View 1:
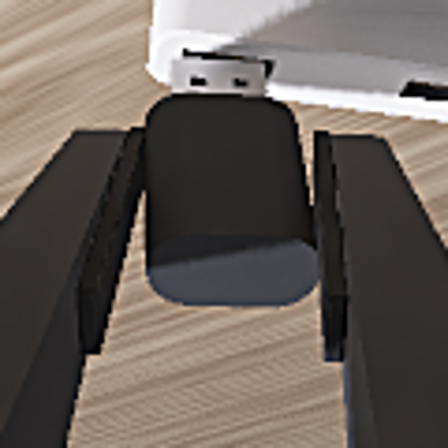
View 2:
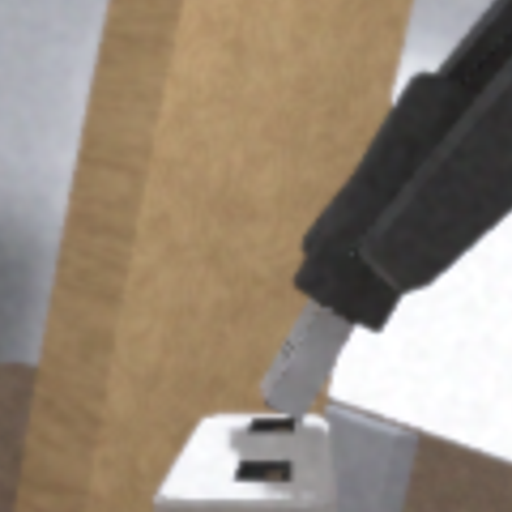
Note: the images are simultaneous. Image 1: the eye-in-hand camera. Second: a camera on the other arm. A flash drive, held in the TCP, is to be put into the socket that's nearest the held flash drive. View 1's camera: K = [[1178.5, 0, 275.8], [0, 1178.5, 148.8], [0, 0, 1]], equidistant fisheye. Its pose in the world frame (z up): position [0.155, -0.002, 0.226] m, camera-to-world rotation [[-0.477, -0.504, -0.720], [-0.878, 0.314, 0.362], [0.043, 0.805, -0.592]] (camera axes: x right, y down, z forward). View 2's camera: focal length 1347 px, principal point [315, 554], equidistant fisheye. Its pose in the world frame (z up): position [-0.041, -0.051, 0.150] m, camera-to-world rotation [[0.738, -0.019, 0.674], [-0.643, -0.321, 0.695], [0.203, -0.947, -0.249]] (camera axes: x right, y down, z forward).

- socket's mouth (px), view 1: [226, 63]
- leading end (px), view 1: [216, 73]
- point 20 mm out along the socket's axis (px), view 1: [217, 205]
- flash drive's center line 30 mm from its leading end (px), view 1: [229, 220]
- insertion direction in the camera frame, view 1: [0.04, -0.90, 0.42]
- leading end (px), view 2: [279, 405]
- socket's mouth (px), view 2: [271, 425]
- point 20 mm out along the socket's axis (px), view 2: [270, 239]
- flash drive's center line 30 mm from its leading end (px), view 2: [417, 163]
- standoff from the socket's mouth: 2 mm
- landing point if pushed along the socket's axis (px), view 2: [279, 424]
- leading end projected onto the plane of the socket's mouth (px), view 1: [217, 59]
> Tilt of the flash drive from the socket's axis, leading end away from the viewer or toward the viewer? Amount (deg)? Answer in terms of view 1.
away, 29 degrees
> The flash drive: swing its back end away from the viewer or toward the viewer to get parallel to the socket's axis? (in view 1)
away
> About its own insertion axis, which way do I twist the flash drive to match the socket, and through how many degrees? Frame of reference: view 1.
Clockwise, through 5 degrees.
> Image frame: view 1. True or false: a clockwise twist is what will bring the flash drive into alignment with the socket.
True
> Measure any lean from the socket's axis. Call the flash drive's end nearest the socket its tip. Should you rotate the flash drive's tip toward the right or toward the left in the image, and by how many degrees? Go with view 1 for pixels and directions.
Toward the right, 5°
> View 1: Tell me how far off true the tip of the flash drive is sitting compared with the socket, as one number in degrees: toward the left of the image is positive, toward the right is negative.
5°
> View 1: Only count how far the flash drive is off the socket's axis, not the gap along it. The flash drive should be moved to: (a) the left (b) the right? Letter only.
b
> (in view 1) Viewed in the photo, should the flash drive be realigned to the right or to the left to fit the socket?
Right
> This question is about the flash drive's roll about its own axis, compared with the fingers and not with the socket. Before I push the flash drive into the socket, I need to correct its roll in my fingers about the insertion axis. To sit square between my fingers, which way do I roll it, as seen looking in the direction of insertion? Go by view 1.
Counterclockwise
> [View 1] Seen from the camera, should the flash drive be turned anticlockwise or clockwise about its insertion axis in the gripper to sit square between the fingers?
Anticlockwise
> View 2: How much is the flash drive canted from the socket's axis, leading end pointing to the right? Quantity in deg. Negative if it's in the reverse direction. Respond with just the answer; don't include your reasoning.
-30
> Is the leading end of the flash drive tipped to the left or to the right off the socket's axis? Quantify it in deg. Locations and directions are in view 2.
left, 30 degrees
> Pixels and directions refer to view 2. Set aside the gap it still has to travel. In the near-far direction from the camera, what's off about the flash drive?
It's too far from the camera.
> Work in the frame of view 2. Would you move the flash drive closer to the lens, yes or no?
Yes
